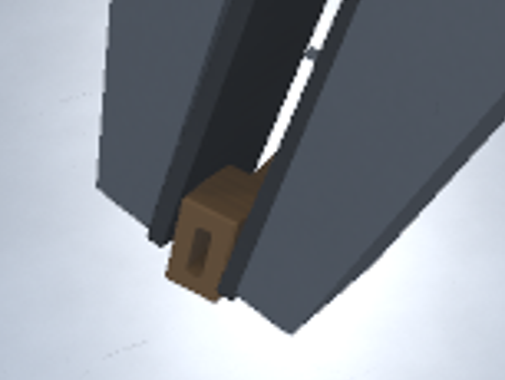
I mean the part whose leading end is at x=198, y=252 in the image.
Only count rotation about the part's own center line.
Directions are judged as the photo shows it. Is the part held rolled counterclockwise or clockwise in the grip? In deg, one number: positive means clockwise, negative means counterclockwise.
-8
